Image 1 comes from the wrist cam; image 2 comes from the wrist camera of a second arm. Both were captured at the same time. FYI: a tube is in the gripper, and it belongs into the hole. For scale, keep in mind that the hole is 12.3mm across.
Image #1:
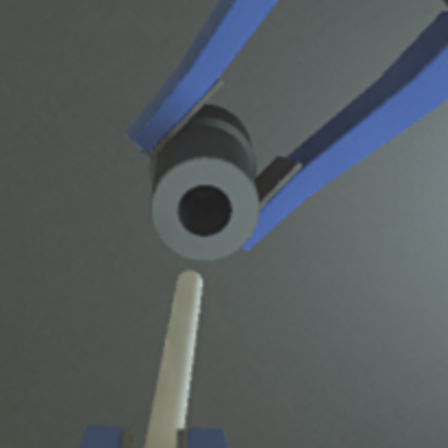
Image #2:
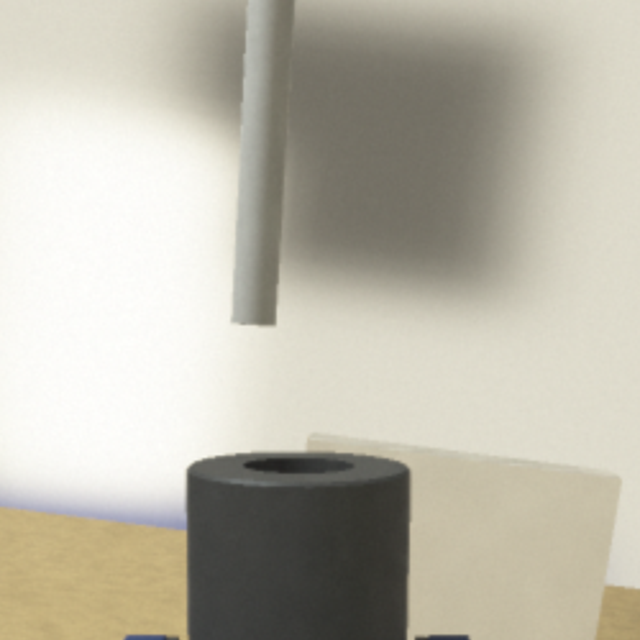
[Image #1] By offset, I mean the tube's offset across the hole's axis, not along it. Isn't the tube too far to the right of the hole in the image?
No
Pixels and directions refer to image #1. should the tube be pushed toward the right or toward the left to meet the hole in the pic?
toward the right
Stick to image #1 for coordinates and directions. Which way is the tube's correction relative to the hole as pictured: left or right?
Right
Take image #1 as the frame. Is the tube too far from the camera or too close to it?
Too far from the camera, by 11 mm.
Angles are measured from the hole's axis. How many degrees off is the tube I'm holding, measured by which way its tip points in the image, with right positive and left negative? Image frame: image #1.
3.4°
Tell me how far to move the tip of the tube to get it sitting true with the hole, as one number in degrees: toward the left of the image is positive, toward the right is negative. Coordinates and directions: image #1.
3.4°
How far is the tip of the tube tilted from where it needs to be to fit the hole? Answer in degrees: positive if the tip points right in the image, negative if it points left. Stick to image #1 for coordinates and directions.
+3.4°
